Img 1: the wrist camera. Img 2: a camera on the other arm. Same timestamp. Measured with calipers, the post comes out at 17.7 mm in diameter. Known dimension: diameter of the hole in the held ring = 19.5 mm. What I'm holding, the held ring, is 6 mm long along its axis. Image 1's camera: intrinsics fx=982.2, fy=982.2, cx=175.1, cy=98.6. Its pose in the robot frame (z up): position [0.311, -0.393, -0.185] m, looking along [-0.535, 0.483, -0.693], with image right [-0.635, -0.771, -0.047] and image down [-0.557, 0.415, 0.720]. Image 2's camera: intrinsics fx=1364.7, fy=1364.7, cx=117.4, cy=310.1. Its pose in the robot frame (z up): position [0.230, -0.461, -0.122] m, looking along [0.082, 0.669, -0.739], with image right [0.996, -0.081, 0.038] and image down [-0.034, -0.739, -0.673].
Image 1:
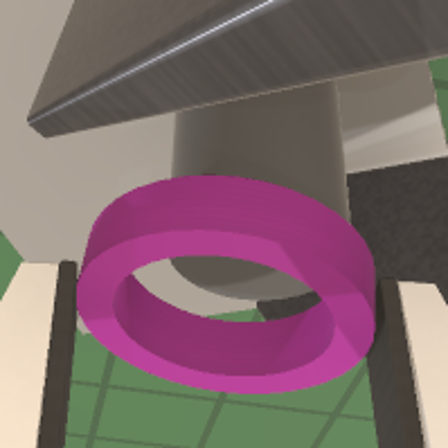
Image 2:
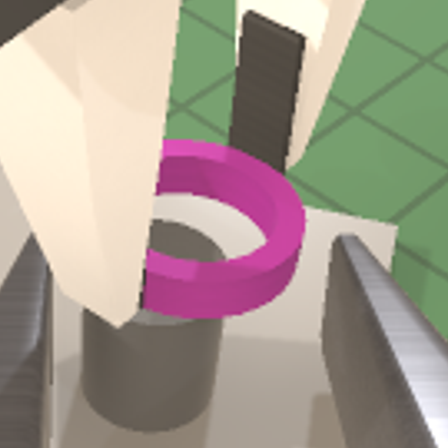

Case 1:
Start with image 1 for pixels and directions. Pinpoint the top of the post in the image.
(258, 249)

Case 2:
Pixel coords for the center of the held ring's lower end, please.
(229, 264)

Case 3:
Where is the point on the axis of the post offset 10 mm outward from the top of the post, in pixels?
(260, 343)

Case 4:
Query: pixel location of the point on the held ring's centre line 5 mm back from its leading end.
(223, 312)

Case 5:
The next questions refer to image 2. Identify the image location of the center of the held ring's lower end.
(187, 245)

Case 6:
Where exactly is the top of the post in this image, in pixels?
(156, 270)

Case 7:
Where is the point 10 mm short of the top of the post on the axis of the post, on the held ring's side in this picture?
(162, 209)

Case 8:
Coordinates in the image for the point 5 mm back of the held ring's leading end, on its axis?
(193, 212)

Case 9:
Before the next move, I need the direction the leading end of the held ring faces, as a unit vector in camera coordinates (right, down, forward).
[-0.09, 0.73, 0.68]

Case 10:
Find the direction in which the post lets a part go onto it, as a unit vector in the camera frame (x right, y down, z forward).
[-0.04, 0.67, 0.74]

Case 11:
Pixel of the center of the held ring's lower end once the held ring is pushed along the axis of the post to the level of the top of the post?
(185, 264)

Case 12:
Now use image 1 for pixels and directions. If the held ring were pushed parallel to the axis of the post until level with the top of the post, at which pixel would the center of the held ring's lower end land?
(229, 234)

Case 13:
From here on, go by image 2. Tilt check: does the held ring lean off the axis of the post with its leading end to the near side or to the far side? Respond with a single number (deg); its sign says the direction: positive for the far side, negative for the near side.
-5

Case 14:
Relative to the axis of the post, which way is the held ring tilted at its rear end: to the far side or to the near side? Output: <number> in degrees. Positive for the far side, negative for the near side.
5

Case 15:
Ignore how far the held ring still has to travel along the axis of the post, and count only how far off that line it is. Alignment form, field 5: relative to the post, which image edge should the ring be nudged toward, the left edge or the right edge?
Left edge

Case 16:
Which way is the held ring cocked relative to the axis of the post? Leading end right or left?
left

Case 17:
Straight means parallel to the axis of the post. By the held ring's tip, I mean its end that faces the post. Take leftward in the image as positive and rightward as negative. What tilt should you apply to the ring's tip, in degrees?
-2°

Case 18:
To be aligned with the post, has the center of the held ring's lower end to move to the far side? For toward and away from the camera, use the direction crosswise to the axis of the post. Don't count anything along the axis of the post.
no

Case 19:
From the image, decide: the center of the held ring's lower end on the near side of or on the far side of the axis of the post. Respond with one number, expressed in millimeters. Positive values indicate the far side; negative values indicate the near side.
1
